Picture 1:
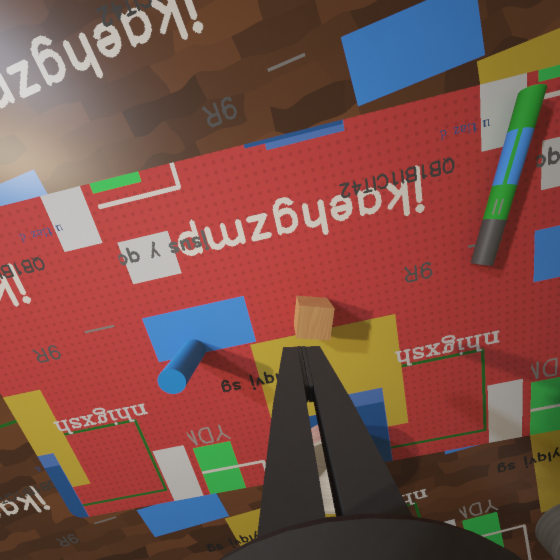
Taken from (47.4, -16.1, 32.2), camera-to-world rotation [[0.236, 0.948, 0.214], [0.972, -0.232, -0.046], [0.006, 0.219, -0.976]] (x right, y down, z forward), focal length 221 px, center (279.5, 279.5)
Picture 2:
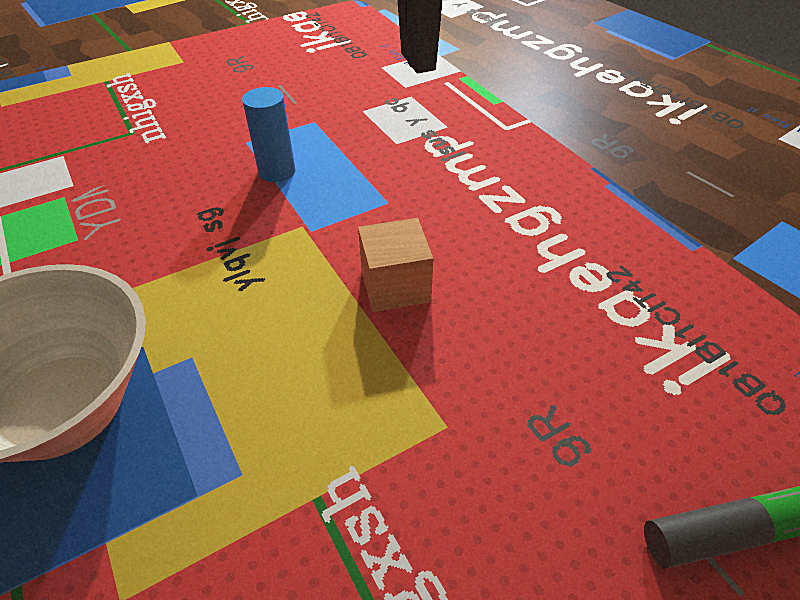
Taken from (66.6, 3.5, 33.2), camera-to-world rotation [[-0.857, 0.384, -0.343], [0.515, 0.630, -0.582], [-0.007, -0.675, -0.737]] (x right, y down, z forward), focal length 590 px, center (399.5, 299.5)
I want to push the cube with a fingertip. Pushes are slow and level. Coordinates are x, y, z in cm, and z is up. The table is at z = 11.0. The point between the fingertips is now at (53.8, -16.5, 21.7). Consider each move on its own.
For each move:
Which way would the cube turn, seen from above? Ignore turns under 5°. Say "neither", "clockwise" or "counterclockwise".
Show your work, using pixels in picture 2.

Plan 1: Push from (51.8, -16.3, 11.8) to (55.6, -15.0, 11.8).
Center of mass: (395, 264)
Path: (447, 232) to (400, 271)
The line of the push goes through the center of mass.
The fingertip meets that side 37° from head-on, so it slides along it, and the force ends up right of the center of mass.
That turns it counterclockwise.
Answer: counterclockwise

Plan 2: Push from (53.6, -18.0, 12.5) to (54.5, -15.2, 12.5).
Center of mass: (395, 264)
Path: (403, 215) to (416, 251)
Looking along the push, its line passes 1.3 cm left of the center of mass.
Pushing on the left turns it clockwise.
Answer: clockwise

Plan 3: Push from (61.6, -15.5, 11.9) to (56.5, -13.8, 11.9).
Center of mass: (395, 264)
Path: (287, 310) to (396, 291)
Looking along the push, its line passes 1.2 cm right of the center of mass.
Pushing on the right turns it counterclockwise.
Answer: counterclockwise

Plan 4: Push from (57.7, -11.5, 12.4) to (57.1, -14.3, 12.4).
Center of mass: (395, 264)
Path: (399, 325) to (380, 282)
Looking along the push, its line passes 1.1 cm left of the center of mass.
Pushing on the left turns it clockwise.
Answer: clockwise

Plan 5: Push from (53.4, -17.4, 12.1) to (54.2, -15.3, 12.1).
Center of mass: (395, 264)
Path: (412, 225) to (419, 254)
Looking along the push, its line passes 1.4 cm left of the center of mass.
Pushing on the left turns it clockwise.
Answer: clockwise
